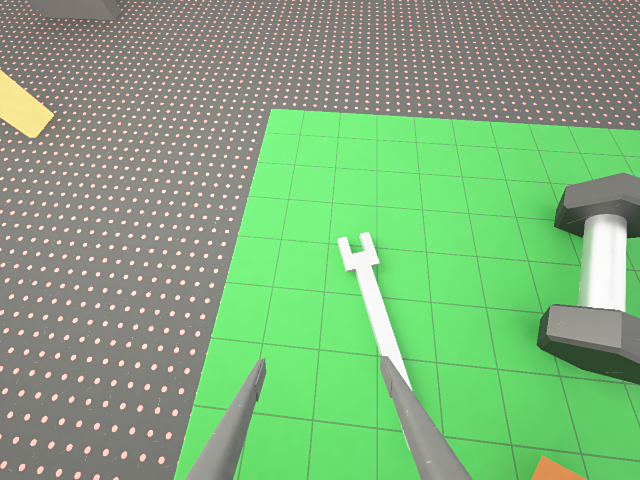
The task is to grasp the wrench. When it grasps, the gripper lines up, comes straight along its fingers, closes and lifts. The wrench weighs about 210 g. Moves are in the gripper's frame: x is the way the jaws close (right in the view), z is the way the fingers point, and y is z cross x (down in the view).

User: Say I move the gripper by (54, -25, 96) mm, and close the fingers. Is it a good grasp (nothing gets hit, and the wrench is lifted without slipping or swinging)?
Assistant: No.

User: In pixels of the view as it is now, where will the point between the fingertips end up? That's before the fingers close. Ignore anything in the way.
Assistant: (378, 263)

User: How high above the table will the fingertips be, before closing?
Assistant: 16 mm

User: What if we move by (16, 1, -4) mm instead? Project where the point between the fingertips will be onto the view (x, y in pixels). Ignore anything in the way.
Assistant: (353, 368)

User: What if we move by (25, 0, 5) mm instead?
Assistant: (366, 354)
